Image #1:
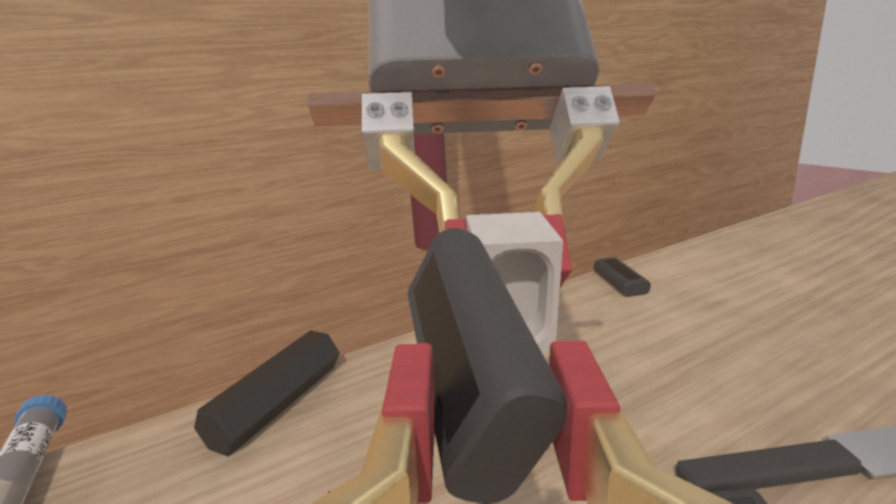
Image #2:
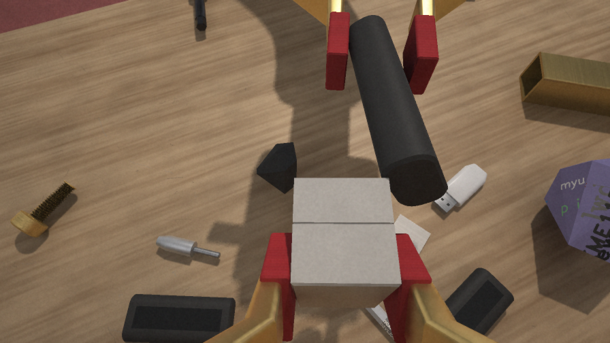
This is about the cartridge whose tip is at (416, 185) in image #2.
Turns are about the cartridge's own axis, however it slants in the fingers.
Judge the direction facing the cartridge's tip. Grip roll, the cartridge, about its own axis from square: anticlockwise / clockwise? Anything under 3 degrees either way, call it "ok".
anticlockwise

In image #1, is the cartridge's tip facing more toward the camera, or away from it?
away

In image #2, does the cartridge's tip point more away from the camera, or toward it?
toward

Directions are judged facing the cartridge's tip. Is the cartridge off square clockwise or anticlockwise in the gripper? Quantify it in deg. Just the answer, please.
anticlockwise, 28 degrees
